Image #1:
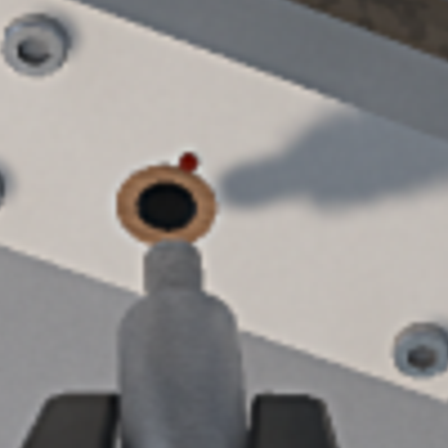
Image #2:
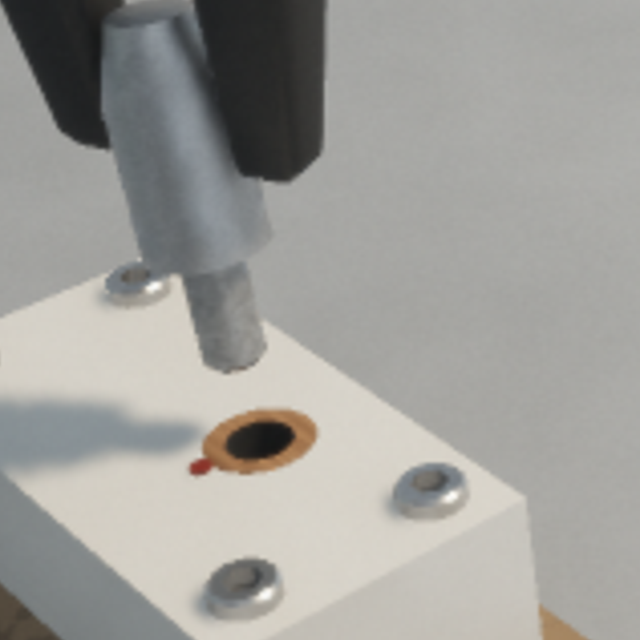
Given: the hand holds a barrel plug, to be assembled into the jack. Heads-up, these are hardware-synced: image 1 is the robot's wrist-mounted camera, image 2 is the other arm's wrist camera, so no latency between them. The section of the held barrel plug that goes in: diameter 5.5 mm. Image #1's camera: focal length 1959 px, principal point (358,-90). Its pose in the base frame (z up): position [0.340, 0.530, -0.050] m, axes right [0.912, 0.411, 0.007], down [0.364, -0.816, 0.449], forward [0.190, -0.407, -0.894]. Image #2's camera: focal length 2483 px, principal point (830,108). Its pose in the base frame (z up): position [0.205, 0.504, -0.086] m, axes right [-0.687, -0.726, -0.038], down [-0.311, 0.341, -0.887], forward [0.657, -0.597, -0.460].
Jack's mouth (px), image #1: (166,206)
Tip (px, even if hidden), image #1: (172,256)
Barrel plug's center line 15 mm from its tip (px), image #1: (180,365)
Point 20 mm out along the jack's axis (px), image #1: (148,338)
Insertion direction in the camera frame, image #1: [-0.01, -0.45, 0.89]
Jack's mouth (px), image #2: (260,440)
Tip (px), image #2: (237,362)
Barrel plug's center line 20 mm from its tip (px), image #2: (182,149)
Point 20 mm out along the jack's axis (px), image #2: (225,241)
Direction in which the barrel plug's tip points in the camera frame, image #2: [0.13, 0.92, 0.37]
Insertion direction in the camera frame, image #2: [0.04, 0.89, 0.46]
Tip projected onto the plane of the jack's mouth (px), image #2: (250,436)
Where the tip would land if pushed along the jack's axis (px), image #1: (178,208)
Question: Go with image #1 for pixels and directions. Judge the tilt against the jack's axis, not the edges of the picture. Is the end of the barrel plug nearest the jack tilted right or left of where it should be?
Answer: left
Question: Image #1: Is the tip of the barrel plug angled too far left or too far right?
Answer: Too far left
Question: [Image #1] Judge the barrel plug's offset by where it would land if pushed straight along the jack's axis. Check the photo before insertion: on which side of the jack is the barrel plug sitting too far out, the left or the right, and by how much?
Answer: The right, 1.2 mm
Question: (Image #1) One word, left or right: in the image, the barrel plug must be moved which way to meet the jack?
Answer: left
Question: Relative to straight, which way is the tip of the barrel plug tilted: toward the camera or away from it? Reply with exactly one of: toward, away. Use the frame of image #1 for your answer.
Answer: toward
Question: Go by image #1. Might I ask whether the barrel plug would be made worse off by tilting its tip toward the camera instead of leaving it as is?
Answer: Yes
